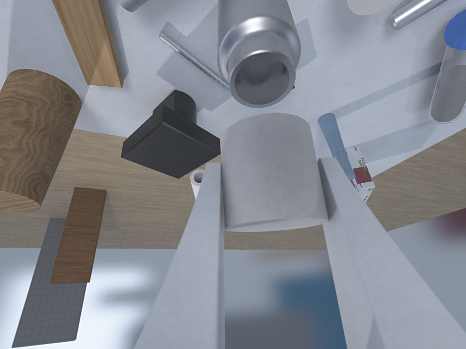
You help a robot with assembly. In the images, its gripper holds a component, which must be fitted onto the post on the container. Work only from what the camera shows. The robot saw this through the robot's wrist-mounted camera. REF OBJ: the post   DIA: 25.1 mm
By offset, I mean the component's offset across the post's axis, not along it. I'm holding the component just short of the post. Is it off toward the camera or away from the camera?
It's off away from the camera.
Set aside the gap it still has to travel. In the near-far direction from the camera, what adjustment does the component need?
Move it nearer the camera.
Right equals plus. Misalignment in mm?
-1.7 mm
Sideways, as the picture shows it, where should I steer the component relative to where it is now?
Further right
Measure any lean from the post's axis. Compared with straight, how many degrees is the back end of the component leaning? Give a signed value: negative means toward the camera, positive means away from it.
+13°
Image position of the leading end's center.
(264, 137)
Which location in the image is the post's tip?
(261, 83)
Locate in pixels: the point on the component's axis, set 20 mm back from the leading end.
(270, 192)
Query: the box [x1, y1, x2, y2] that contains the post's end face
[230, 52, 294, 107]
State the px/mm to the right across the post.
2.7
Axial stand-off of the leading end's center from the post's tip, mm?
21.8 mm
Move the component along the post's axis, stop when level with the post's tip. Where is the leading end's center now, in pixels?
(259, 96)
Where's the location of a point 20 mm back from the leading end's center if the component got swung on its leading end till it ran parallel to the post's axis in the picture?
(270, 187)
